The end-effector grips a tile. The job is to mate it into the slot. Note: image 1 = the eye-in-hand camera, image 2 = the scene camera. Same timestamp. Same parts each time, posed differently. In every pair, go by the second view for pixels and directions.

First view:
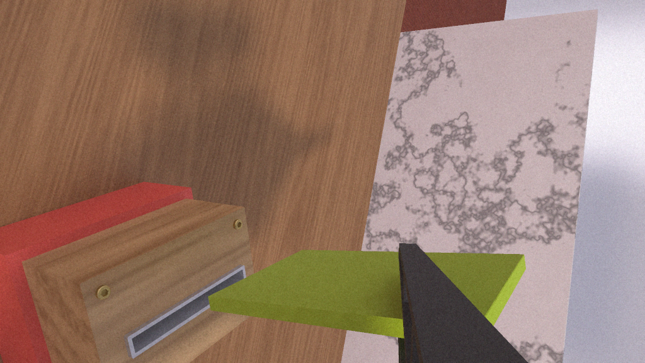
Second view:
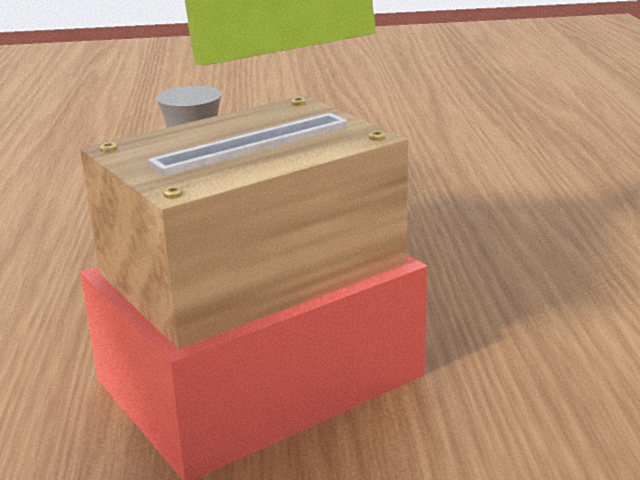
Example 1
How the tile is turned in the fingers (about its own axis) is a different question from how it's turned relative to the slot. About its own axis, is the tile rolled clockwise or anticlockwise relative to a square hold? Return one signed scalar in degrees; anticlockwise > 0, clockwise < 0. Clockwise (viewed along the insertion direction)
-4.6

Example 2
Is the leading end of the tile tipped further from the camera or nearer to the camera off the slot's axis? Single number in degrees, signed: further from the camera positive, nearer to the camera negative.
-7.7

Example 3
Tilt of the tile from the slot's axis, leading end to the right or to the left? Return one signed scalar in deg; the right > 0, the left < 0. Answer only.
+4.5

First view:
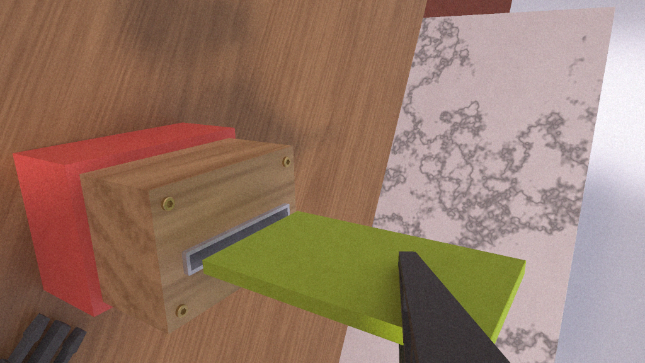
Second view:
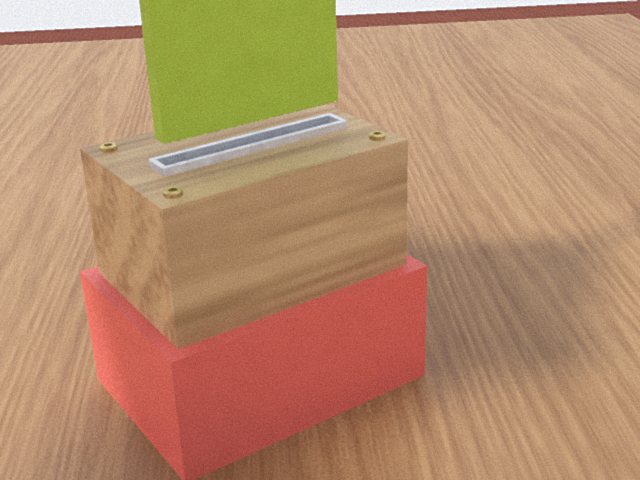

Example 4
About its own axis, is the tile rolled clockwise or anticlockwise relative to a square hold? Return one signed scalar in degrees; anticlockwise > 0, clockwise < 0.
0.0

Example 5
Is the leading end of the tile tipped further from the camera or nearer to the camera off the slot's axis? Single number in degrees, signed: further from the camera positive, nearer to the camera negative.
0.0

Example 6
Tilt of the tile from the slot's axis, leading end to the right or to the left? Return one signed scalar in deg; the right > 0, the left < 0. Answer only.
0.0

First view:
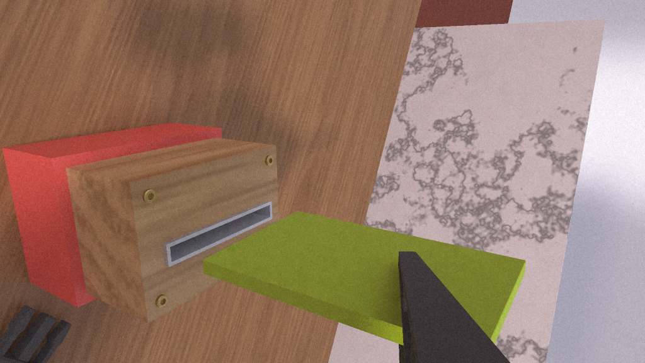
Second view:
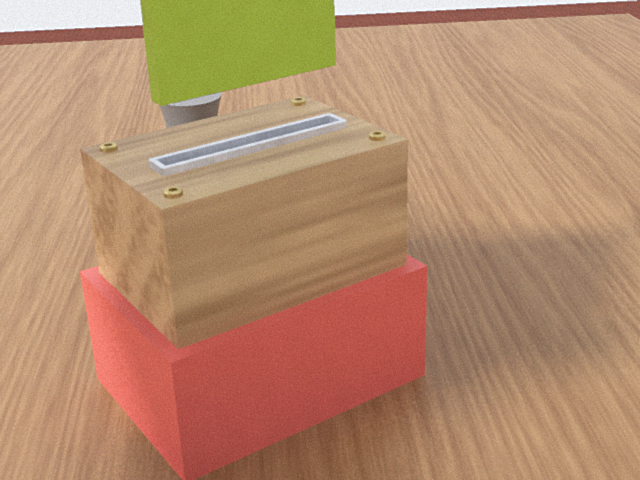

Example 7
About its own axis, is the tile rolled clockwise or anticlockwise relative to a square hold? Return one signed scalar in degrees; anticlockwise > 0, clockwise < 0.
0.0

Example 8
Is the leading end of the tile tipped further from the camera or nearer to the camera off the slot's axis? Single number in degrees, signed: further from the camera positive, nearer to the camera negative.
0.0

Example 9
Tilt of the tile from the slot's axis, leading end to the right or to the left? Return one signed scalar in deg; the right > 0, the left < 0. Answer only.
0.0

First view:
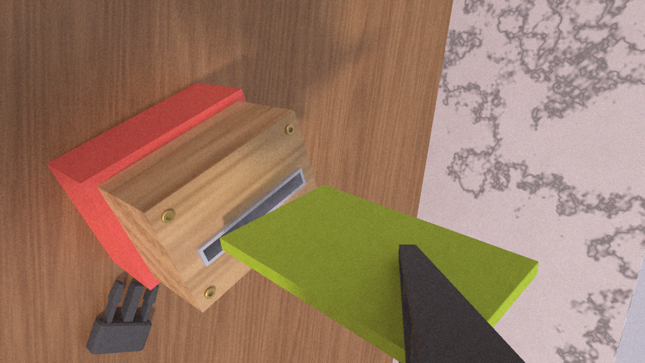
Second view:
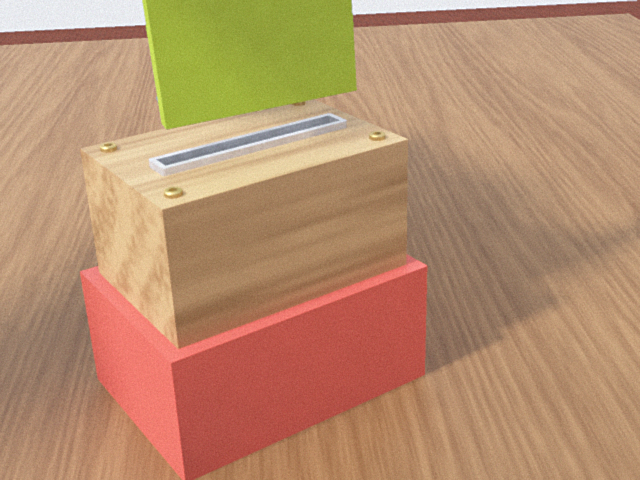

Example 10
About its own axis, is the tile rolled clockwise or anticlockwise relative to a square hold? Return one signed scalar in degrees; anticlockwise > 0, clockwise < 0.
+8.5

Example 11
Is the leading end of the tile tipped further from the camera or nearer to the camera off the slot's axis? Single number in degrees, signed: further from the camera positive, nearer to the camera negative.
+1.6

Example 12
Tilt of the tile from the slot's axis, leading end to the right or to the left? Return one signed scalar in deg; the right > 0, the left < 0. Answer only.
+2.4

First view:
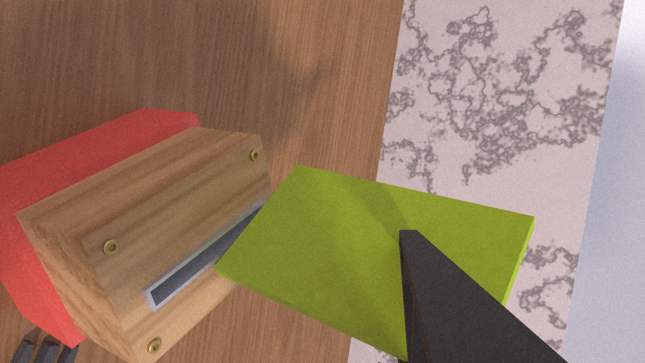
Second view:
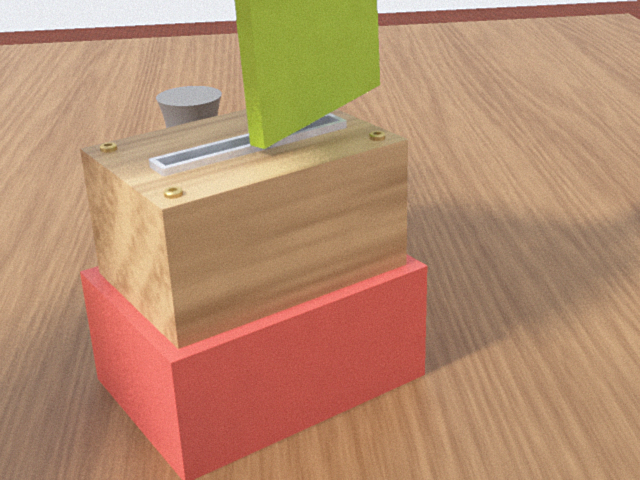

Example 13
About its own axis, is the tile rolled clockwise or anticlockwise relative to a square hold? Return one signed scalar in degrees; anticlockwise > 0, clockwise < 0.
+30.7

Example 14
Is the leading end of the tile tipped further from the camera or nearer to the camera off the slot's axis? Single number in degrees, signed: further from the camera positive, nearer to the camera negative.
+2.7

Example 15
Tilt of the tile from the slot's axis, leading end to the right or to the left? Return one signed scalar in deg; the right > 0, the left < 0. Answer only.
+2.1
